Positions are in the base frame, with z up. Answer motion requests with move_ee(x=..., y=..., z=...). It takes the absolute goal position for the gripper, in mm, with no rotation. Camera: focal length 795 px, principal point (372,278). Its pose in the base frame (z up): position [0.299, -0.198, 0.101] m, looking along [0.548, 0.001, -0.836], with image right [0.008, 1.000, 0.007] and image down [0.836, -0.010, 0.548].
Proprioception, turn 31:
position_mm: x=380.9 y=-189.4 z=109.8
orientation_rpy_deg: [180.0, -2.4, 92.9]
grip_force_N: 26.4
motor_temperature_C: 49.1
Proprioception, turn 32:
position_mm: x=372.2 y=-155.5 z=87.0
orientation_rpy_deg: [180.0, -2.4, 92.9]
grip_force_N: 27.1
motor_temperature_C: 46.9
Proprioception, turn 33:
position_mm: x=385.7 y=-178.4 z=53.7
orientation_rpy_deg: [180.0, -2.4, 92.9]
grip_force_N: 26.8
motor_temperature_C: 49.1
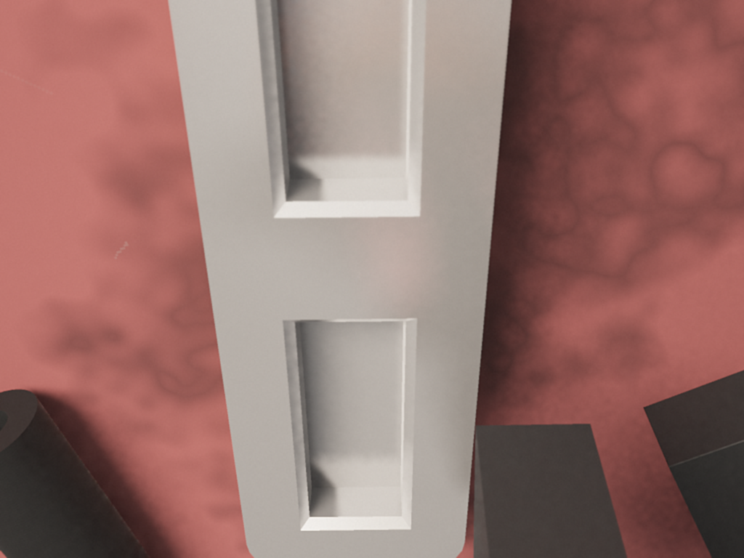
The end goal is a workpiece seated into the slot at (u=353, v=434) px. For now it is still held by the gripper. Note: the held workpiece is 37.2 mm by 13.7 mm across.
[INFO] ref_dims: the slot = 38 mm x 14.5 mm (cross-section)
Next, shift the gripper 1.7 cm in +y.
move_ee(x=385.7, y=-161.4, z=53.7)
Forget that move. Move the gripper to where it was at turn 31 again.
move_ee(x=380.9, y=-189.4, z=109.8)
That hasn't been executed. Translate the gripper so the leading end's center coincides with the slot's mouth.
move_ee(x=380.1, y=-201.5, z=42.0)
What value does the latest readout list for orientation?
[180.0, -2.4, 92.9]
